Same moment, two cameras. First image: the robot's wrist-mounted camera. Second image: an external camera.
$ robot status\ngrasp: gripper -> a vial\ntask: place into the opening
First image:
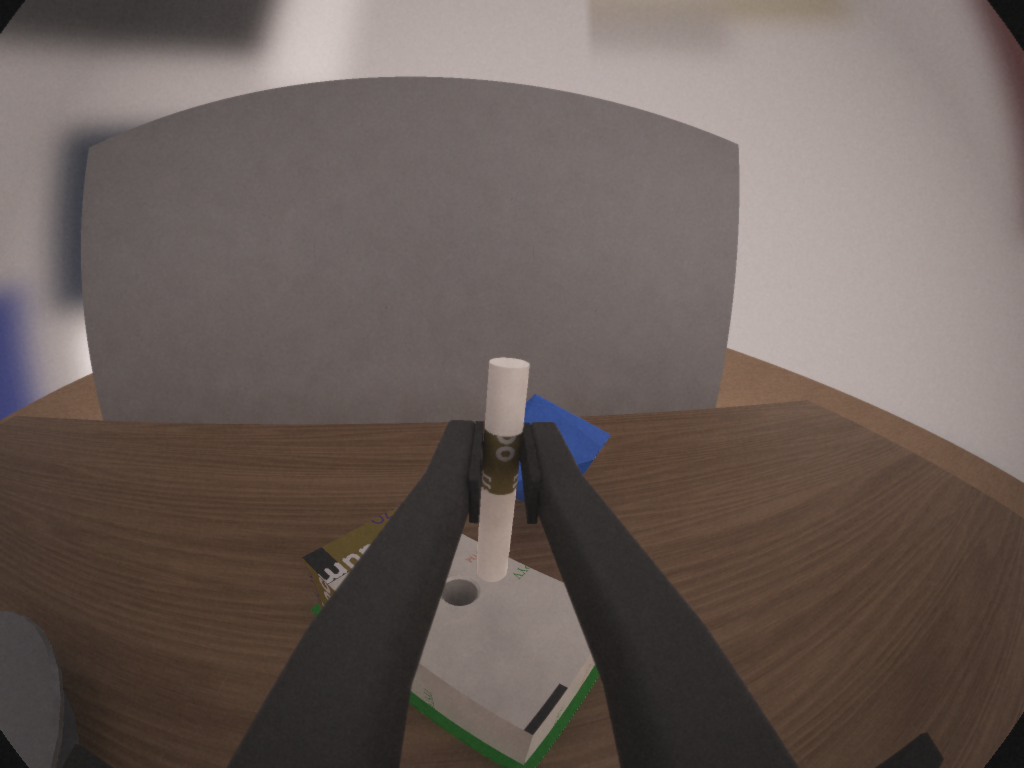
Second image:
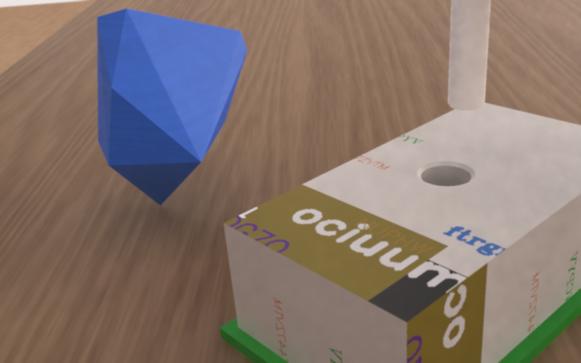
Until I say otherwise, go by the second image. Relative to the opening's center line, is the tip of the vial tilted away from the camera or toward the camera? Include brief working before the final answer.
If it were straight, the vial would be seen about 69° from end-on
It's seen about 71° from end-on
Its upper end leans 71 - 69 = 2° away from the camera, so its tip points toward the camera
Answer: Toward

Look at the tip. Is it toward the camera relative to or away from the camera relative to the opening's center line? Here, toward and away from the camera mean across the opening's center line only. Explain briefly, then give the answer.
The second image: tip at (466, 105), opening at (446, 173)
The first image: tip at (491, 572), opening at (459, 590)
Let g be the gap along the axis, d the offset away from the second image's camera, and s the offset to the right in the second image
s ≈ 5.1 mm
In the second image it looks 20.5 mm out along the axis: 0.9 g + 0.44 d - 0.01 s = 20.5
In the first image it looks 11.7 mm across the axis (right is positive): 0.99 d - 0.13 s = 11.7
Solving: g = 16.7 mm, d = 12.5 mm
Answer: Away

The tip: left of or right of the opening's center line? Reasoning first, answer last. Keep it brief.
Tip at (466, 105), opening at (446, 173)
Gap along the axis ≈ 16.8 mm
Pushed straight in, it lands at (463, 156)
Its miss has a component of 17.2 px right
Scale that way ≈ 3.39 px/mm
Offset = 17.2 / 3.39 = 5.1 mm
Answer: Right

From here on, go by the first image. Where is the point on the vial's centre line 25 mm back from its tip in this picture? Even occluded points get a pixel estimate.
(496, 518)

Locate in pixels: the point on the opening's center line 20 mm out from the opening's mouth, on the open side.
(457, 554)

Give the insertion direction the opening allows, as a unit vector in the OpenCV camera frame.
[-0.04, 0.96, 0.29]

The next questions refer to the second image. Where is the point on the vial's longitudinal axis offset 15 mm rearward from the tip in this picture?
(468, 55)

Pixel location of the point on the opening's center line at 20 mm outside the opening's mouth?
(447, 110)

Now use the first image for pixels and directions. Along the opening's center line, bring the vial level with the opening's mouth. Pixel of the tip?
(490, 601)

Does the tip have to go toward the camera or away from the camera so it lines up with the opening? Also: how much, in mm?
6.0 mm away
